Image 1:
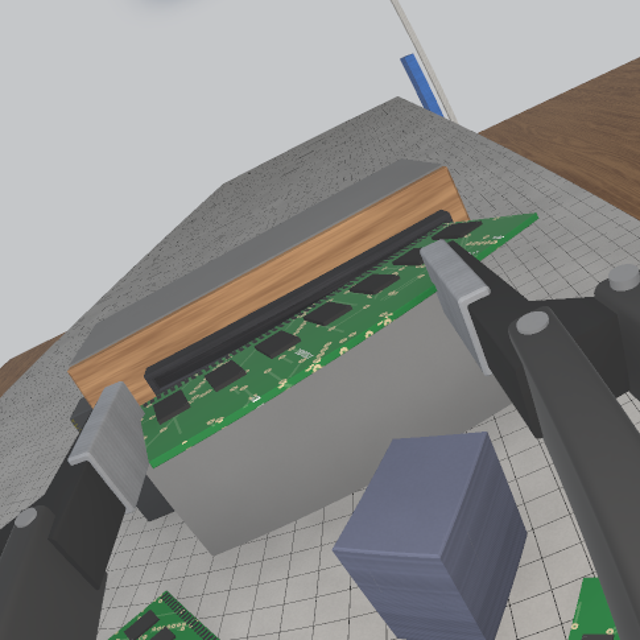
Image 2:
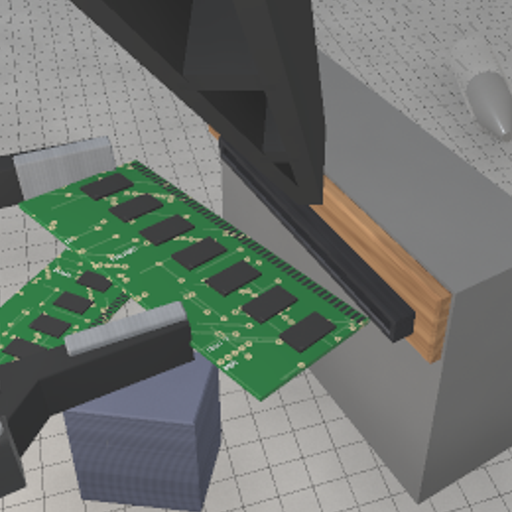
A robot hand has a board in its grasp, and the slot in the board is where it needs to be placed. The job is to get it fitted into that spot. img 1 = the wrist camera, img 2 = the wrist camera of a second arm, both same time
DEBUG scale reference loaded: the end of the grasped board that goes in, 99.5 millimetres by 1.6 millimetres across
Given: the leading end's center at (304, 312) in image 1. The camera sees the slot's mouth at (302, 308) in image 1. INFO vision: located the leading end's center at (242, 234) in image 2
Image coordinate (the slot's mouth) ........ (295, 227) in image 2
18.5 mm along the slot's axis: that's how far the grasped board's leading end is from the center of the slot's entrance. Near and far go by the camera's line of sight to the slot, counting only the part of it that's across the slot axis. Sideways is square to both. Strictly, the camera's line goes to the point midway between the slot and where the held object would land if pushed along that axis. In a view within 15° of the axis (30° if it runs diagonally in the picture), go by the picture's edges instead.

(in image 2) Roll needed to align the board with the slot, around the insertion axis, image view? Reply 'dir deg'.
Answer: ccw 2
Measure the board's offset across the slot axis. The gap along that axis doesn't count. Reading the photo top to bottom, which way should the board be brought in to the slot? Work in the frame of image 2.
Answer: Toward the bottom
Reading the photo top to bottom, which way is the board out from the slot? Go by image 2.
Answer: Toward the top
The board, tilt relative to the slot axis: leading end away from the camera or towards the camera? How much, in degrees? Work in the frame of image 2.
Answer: away, 15 degrees
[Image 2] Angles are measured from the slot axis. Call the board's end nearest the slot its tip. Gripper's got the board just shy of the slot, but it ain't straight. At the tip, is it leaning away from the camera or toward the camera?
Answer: Away
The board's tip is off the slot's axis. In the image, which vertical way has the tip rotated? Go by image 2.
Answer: Up
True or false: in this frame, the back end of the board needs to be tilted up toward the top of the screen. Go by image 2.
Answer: True
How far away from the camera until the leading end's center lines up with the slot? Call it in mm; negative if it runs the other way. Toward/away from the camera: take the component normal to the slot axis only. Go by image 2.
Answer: 3.7
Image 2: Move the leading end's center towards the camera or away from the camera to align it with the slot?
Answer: away
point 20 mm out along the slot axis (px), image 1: (312, 330)
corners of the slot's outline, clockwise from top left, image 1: (155, 378), (443, 223), (448, 234), (162, 388)
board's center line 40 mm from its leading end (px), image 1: (371, 329)
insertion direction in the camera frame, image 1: [-0.10, -0.19, 0.98]
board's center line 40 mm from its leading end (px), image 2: (130, 290)
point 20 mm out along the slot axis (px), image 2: (237, 248)
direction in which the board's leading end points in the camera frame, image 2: [0.60, -0.32, 0.73]
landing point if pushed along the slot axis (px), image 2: (296, 215)
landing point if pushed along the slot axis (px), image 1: (295, 293)
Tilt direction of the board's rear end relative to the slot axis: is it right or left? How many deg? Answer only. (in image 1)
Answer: right, 15 degrees
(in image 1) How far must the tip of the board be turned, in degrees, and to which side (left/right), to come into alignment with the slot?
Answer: 15 degrees, right
